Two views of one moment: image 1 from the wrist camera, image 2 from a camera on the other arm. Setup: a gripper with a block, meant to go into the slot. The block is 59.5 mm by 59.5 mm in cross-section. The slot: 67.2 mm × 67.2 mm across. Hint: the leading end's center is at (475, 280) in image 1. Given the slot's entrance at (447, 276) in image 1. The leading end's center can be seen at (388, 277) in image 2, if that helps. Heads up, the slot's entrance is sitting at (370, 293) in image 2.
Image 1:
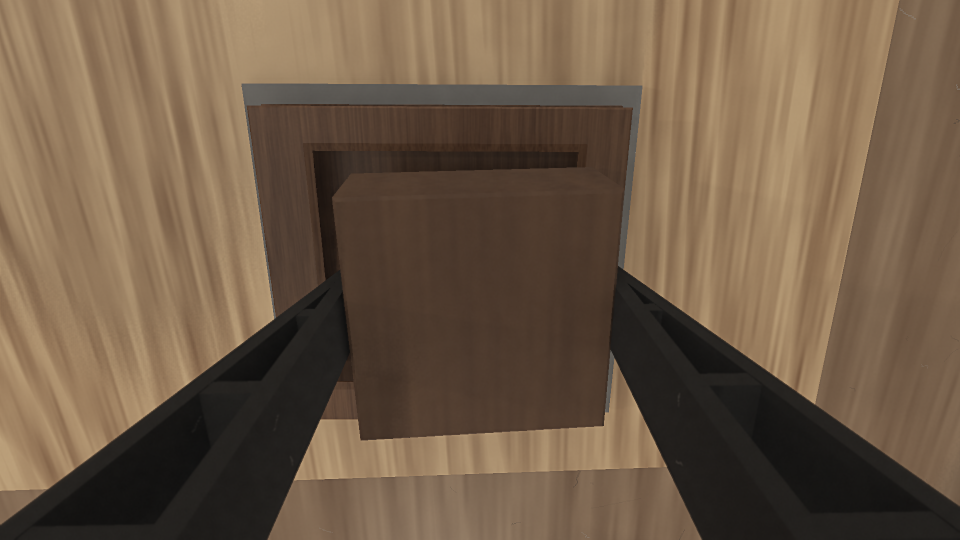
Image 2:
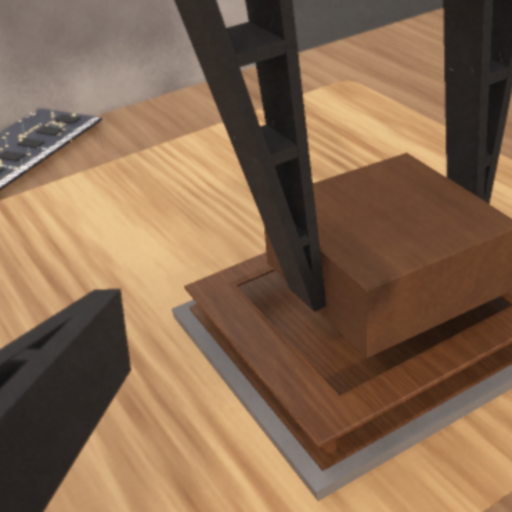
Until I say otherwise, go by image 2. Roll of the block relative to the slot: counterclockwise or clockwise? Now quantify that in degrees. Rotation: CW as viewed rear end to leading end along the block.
counterclockwise, 1°
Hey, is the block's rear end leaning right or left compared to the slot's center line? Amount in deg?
right, 4°
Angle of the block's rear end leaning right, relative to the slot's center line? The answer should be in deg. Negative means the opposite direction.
+4
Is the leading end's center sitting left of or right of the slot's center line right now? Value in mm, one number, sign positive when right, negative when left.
+6
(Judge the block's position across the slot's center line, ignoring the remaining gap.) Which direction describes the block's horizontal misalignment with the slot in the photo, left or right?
Right
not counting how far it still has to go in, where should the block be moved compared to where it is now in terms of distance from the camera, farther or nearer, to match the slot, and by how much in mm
nearer, 4 mm
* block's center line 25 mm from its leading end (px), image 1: (482, 323)
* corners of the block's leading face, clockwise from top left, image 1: (354, 175), (588, 169), (575, 368), (374, 379)
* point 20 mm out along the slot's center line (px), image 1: (443, 306)
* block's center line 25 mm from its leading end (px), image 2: (389, 214)
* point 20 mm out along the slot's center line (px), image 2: (366, 243)
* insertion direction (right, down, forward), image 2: [0.06, 0.79, 0.61]
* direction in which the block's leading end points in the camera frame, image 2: [-0.01, 0.80, 0.60]
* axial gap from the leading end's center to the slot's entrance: 3 mm
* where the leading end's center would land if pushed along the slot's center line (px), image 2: (388, 284)
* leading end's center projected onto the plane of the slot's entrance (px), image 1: (475, 276)
